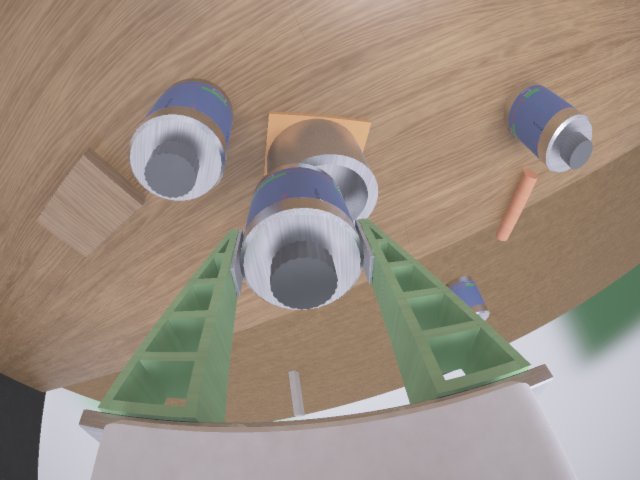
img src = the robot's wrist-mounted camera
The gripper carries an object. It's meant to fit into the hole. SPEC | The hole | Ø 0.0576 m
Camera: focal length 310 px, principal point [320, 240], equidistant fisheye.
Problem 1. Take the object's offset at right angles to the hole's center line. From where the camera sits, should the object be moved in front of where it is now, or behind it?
behind

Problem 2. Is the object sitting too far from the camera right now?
No
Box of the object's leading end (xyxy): [255, 165, 338, 241]
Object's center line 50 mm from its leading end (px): [301, 251]
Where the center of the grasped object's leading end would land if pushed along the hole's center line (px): [295, 197]
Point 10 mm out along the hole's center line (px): [327, 212]

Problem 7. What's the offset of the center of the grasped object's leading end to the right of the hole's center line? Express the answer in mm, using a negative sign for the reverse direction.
-17.3

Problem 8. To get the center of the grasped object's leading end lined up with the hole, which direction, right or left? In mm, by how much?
Right, 17.3 mm

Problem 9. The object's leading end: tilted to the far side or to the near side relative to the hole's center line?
Far side
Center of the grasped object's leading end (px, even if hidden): [297, 205]
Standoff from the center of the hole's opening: 7.2 mm
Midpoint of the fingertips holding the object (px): [299, 236]
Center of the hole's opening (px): [324, 201]
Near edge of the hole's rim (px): [318, 165]
